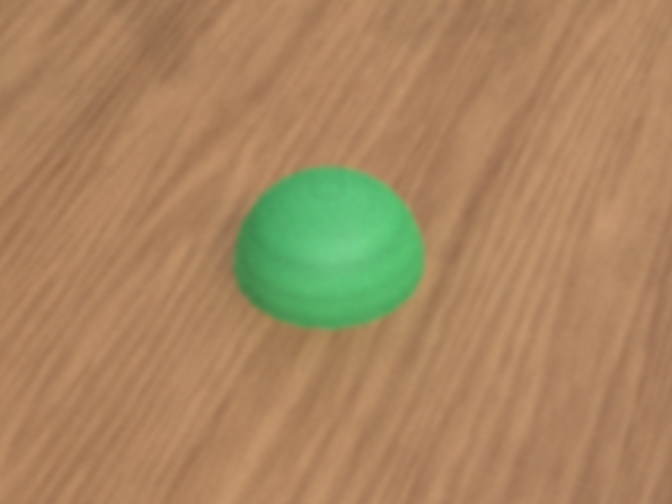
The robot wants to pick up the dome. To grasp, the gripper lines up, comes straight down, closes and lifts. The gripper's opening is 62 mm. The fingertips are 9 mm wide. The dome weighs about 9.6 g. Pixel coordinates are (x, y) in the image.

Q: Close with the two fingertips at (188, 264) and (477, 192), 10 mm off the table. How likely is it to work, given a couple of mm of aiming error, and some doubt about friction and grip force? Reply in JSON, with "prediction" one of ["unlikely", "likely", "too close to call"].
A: {"prediction": "too close to call"}
